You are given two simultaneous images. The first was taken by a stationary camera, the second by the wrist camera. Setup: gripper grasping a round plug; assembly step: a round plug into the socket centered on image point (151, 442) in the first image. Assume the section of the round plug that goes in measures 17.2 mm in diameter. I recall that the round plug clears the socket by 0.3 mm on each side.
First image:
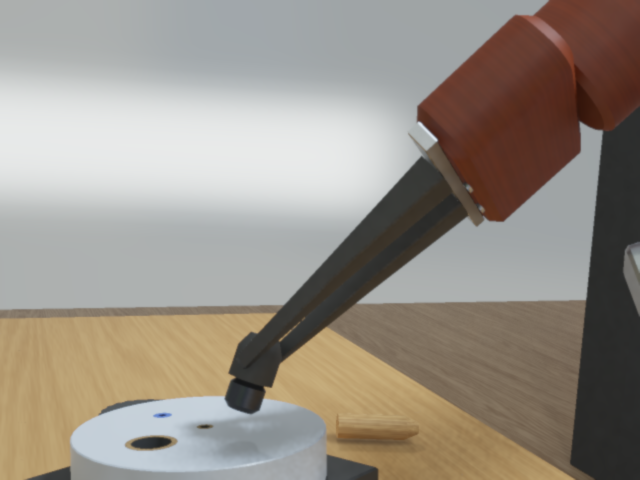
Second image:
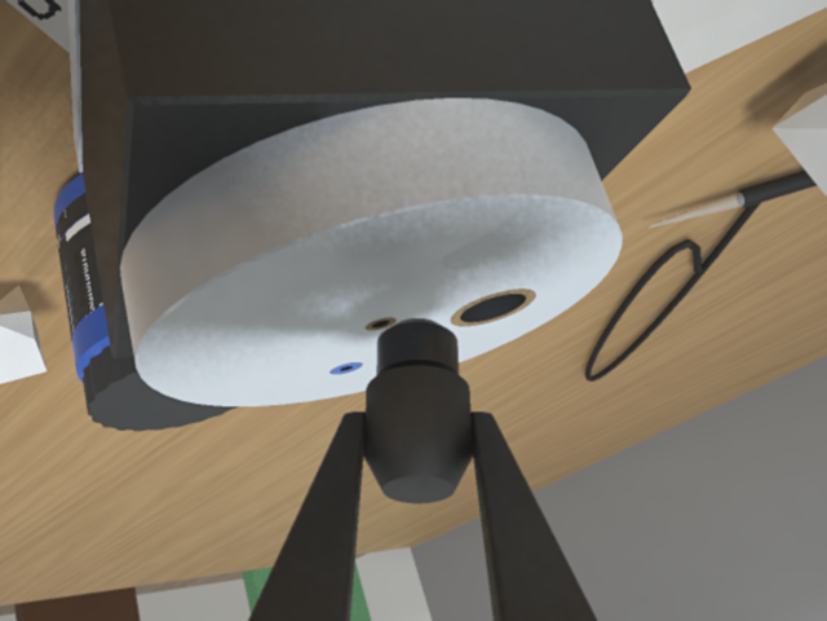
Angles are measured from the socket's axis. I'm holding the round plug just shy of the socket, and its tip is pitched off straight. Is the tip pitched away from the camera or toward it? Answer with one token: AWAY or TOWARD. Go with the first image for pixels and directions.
TOWARD
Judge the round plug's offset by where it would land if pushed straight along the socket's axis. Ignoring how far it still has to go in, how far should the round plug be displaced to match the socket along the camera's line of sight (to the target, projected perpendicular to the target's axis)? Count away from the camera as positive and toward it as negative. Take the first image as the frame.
-5 mm
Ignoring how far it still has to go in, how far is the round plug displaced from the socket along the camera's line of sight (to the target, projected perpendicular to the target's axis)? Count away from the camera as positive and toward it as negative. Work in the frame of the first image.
+5 mm
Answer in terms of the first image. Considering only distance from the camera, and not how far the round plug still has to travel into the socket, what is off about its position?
It is too far from the camera
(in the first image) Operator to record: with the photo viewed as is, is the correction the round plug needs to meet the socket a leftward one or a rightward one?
Leftward
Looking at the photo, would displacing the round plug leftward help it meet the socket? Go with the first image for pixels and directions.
Yes
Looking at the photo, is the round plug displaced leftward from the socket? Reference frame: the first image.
No
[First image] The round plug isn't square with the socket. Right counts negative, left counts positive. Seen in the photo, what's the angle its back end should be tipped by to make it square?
20°
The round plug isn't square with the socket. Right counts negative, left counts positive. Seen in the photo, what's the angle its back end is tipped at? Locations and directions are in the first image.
-20°
